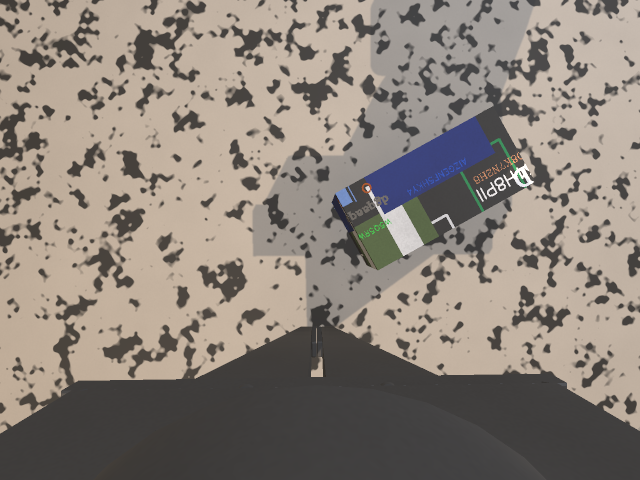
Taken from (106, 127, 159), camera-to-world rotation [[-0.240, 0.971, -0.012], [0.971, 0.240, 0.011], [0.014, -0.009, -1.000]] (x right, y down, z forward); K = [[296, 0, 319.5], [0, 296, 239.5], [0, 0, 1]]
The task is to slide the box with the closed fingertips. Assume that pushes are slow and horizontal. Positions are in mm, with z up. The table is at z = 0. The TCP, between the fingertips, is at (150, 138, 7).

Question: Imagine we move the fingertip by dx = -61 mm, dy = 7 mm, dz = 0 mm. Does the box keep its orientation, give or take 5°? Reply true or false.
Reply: false

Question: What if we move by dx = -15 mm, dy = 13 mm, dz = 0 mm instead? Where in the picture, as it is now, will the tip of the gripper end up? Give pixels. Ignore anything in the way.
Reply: (347, 310)
